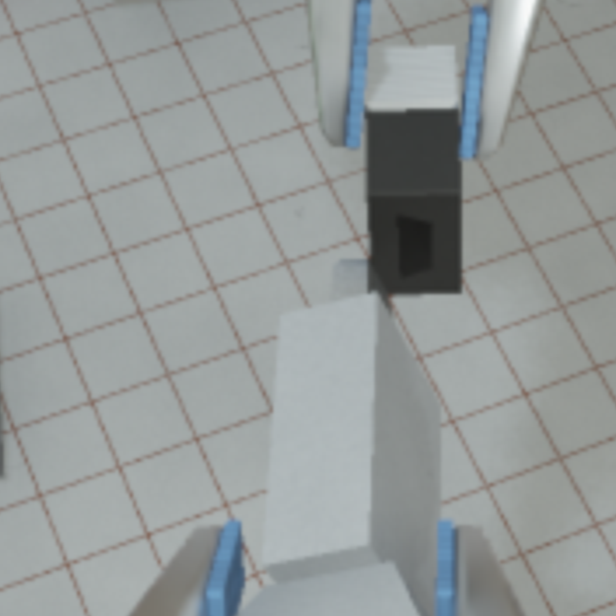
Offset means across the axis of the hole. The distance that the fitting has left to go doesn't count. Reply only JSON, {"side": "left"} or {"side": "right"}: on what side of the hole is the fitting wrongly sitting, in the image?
{"side": "left"}

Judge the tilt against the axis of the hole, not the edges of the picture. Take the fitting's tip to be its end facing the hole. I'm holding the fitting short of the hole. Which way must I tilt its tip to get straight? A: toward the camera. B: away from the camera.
A

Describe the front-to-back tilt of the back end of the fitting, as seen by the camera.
Leaning toward the camera

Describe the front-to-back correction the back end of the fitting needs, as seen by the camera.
Leaning away from the camera

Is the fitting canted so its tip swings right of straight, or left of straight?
Right

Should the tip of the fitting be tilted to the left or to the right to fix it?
The tip should be tilted to the left.

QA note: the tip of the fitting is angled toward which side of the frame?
Right

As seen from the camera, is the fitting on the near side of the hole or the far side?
near

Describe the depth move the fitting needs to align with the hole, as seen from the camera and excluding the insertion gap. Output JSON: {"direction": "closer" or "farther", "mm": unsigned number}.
{"direction": "farther", "mm": 2.1}

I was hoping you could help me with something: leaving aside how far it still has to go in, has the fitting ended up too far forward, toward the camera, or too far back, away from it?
forward

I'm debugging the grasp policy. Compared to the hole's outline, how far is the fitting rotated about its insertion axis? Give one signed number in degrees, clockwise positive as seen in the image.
-19.1°

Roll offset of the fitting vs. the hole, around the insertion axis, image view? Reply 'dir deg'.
ccw 19.1
